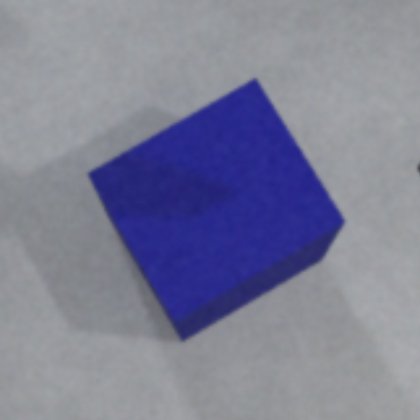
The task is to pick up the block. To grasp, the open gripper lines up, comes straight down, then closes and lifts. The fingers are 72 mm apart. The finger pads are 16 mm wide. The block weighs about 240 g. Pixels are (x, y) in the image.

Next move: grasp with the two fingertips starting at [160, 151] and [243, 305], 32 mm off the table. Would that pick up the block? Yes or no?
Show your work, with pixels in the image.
Way in: clear.
The fingers overlap it by 25 mm from their tips.
Width at the pads: 65 mm
Once gripped, the pads press on it head-on.
Weight: about 240 g
Center of mass: [215, 221], 7 mm horizontally from the middle of where it's gripped
The pads can hold that.
Answer: Yes
